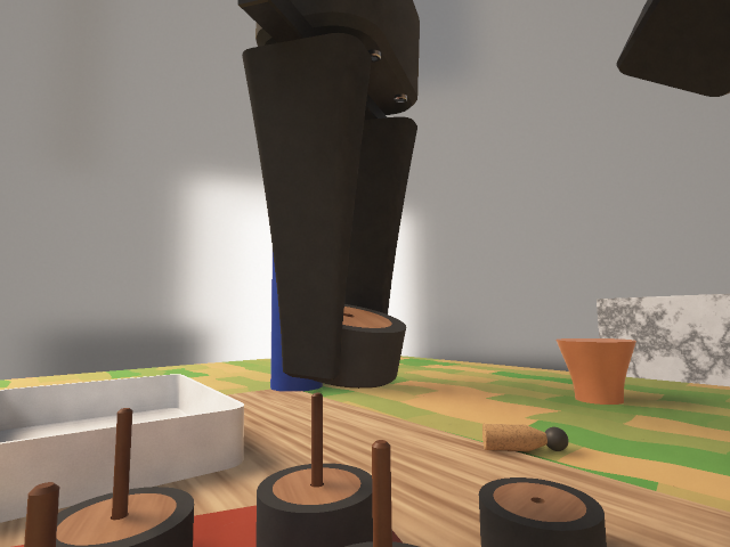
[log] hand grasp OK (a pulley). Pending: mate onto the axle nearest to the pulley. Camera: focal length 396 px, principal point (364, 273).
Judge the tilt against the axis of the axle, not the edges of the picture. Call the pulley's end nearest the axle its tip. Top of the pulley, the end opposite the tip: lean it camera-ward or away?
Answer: Away

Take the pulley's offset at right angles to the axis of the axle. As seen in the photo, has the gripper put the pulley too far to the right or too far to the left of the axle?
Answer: It has put it too far to the right.

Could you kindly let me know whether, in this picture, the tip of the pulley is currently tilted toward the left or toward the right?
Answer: The tip is tilted toward the left.

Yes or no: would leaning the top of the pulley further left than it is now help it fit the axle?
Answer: yes

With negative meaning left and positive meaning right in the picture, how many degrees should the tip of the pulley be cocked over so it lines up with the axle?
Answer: 10°
